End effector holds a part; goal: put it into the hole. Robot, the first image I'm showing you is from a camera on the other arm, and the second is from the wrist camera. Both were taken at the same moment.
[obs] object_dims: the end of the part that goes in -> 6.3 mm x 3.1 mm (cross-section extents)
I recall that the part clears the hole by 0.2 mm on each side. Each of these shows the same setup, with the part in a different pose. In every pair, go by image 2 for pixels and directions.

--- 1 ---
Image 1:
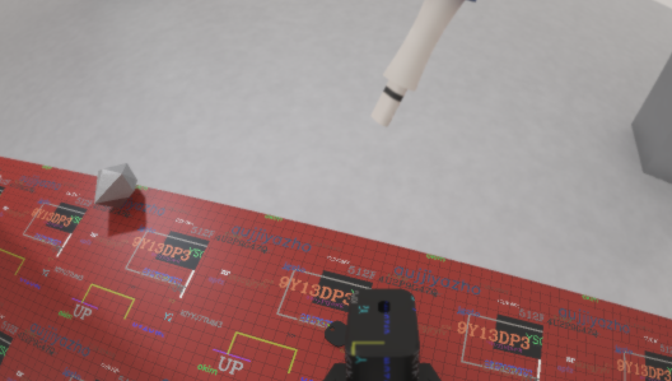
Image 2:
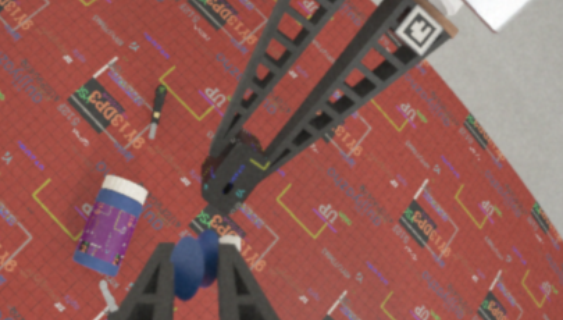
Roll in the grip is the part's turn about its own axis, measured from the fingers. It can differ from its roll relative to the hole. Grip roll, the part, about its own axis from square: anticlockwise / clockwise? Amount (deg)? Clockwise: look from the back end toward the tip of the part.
6° clockwise
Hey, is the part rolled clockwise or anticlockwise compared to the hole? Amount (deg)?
32° anticlockwise
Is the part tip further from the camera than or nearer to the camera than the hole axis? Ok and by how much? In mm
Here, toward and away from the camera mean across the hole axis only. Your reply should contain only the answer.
2 mm further
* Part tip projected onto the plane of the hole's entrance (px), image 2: (228, 192)
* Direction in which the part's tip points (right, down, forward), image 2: [0.28, 0.07, 0.96]

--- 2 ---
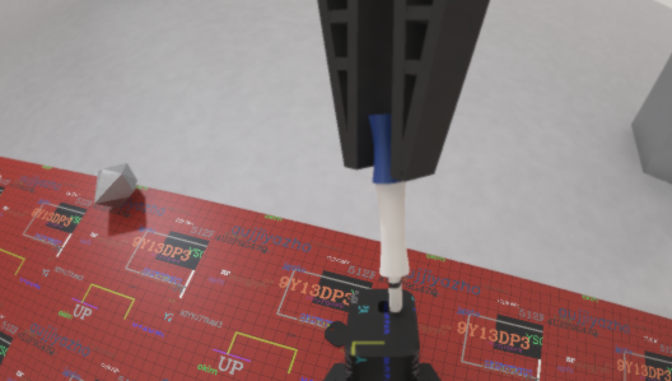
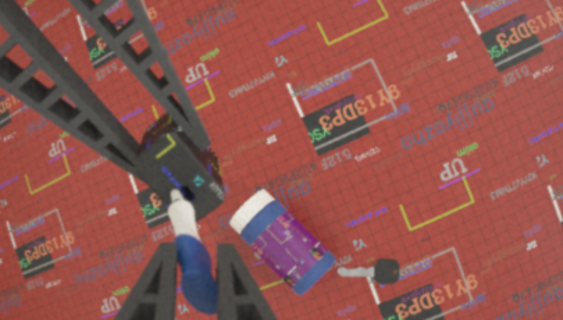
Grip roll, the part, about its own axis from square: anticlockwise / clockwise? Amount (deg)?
28° anticlockwise
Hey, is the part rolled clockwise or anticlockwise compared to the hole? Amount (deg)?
11° clockwise
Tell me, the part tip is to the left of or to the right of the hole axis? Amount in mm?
4 mm left
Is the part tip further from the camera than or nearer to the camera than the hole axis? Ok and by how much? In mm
1 mm further
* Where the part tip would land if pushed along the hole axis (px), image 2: (177, 195)
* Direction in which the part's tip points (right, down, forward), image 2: [-0.19, -0.38, 0.90]

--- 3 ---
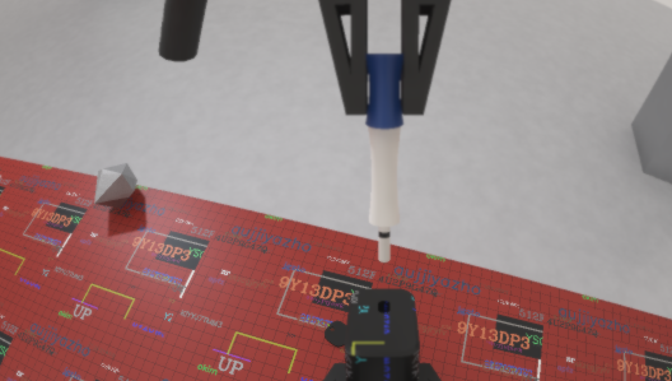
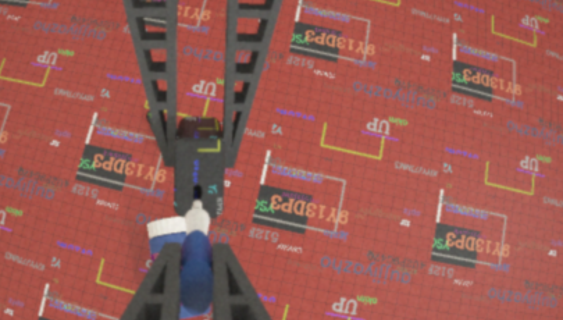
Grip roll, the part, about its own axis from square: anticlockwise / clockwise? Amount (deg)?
0°
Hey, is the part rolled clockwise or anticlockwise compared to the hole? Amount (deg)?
0°
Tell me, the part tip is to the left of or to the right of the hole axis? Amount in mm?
0 mm
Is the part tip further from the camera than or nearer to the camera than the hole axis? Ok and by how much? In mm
0 mm
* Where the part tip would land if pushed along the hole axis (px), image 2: (197, 192)
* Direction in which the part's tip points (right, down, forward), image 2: [-0.03, -0.27, 0.96]
